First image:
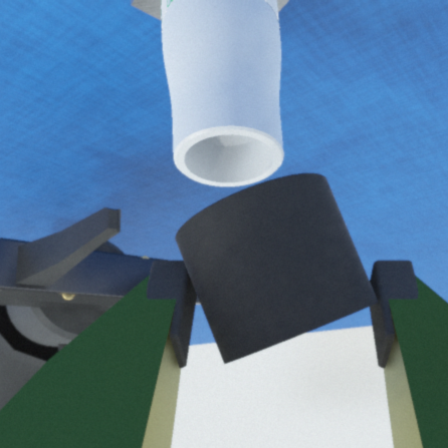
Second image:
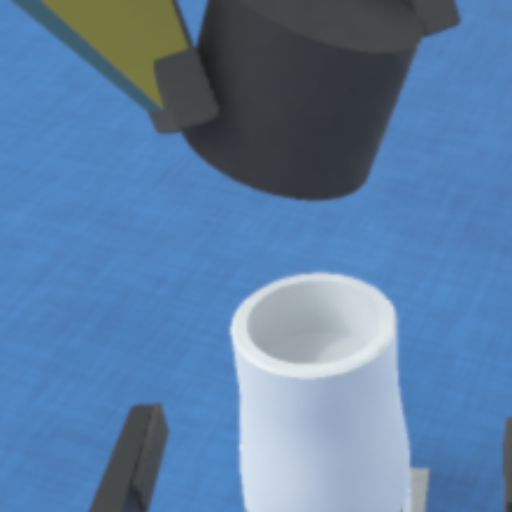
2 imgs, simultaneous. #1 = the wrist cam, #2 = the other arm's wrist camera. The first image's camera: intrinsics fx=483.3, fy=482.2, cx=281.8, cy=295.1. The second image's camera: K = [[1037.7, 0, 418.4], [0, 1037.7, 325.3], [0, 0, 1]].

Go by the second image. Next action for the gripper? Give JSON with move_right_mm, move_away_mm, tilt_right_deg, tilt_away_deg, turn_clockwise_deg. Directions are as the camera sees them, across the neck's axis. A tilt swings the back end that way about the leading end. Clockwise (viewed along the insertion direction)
{"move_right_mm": 3.8, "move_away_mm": -19.8, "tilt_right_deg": -20, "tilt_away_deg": 2, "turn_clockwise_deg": 0}
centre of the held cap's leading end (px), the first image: x=251, y=211
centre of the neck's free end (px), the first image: x=229, y=160
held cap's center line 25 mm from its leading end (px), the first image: x=296, y=320
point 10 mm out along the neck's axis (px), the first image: x=231, y=195
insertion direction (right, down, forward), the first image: [-0.08, -0.96, 0.26]
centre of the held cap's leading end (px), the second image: x=276, y=143
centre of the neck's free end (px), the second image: x=314, y=320
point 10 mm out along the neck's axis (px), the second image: x=310, y=274
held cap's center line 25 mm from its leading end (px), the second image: x=317, y=12
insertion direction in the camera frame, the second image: [0.00, 0.78, 0.63]
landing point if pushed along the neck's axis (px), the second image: x=287, y=257
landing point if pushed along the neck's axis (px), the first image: x=244, y=113
